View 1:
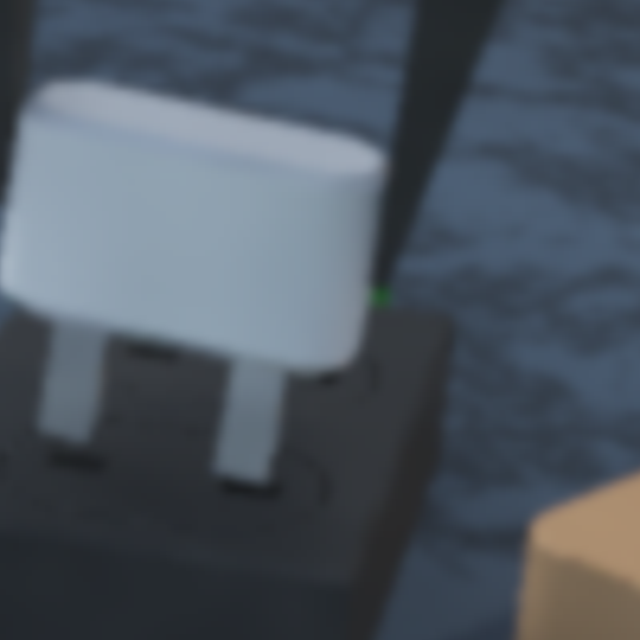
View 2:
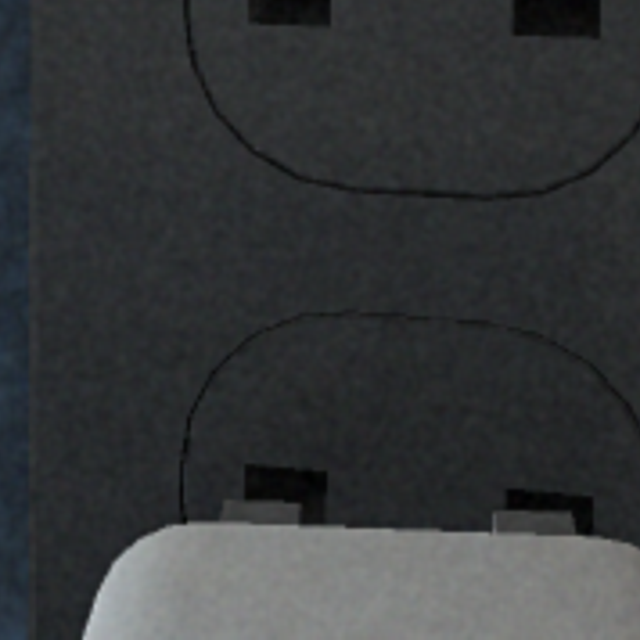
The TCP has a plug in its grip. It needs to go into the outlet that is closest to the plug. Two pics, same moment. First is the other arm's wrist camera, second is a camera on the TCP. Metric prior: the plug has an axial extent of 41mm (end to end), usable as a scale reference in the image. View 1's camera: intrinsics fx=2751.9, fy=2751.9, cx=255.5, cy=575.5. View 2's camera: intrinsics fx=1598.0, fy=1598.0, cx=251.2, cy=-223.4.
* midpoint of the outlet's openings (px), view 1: (164, 474)
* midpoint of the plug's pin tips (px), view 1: (153, 454)
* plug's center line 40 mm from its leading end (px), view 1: (208, 139)
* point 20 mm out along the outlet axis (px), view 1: (175, 319)
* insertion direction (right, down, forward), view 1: [-0.08, 0.91, 0.41]
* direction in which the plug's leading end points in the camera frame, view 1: [-0.17, 0.89, 0.42]
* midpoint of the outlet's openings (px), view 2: (414, 507)
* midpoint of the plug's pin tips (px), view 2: (396, 527)
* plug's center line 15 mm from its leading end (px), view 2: (396, 630)
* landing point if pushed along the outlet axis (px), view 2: (399, 512)
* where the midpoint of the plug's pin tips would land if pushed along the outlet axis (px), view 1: (152, 474)

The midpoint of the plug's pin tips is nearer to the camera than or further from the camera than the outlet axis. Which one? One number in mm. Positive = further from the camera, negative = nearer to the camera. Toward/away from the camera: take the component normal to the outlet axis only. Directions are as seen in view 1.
-0.3

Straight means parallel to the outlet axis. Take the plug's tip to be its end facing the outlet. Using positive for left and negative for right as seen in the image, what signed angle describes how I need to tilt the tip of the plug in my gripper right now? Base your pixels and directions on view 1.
-5.2°

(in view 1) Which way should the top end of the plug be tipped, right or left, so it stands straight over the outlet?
It should be tipped left.

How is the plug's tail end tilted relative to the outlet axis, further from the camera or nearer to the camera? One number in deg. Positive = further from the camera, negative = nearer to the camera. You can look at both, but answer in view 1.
-0.8

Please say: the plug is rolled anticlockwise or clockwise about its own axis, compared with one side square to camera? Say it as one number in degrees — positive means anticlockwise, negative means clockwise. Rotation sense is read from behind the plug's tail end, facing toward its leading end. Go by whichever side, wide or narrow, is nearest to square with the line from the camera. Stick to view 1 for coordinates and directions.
-8.2

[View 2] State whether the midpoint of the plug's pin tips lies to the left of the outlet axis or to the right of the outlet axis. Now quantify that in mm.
left, 1.2 mm

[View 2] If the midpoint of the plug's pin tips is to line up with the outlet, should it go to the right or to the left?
right

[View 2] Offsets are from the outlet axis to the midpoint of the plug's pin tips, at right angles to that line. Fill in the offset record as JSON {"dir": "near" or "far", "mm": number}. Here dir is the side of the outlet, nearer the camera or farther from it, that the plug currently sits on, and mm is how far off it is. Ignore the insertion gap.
{"dir": "far", "mm": 0.7}

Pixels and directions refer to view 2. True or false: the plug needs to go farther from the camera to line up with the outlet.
False
